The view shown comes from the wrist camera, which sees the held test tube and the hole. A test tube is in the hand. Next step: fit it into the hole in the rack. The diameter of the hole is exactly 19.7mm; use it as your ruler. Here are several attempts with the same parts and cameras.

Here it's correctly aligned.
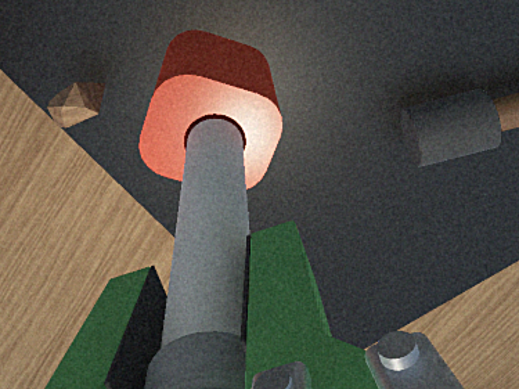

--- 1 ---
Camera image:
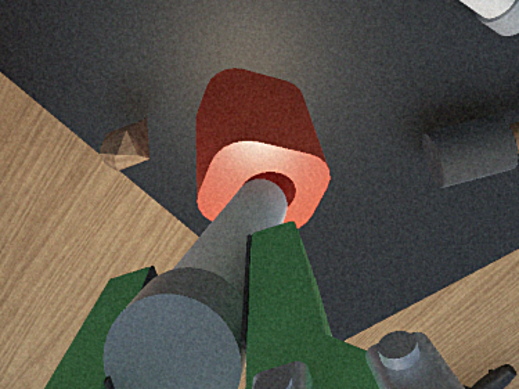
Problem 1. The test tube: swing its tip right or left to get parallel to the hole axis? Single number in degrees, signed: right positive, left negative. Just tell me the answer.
-10

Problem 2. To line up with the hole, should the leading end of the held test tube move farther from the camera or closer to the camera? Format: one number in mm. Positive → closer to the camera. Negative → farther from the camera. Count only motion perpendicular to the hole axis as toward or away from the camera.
-2.6

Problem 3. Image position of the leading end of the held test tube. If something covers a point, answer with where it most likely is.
(260, 204)

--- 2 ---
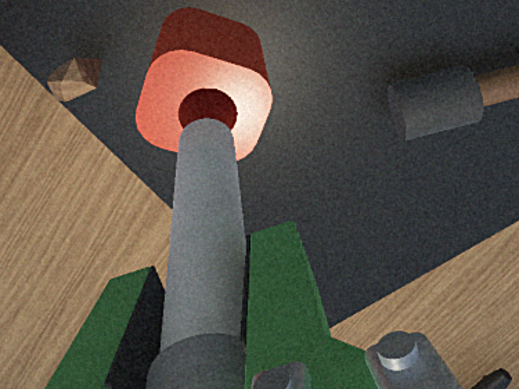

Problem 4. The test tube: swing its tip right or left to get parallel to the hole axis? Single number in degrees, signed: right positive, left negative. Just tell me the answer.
1

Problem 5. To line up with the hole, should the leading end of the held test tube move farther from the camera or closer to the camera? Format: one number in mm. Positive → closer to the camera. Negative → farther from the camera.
3.7

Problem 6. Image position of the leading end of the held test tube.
(206, 141)

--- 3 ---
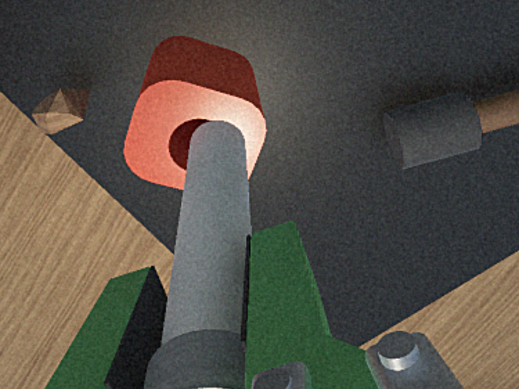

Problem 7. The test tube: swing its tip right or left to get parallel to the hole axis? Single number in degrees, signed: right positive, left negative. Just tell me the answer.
-2

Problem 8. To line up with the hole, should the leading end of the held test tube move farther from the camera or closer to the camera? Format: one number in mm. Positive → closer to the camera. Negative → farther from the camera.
-1.8

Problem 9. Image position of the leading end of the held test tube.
(218, 143)

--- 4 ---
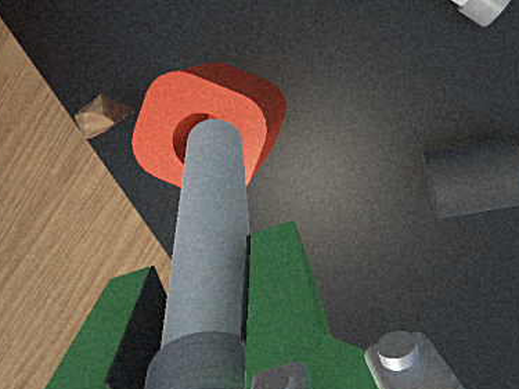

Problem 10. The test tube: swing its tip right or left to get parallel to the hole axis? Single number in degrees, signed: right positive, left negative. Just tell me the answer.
14

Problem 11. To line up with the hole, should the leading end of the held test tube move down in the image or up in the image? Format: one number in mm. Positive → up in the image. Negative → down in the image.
-1.1

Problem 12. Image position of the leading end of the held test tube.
(215, 142)
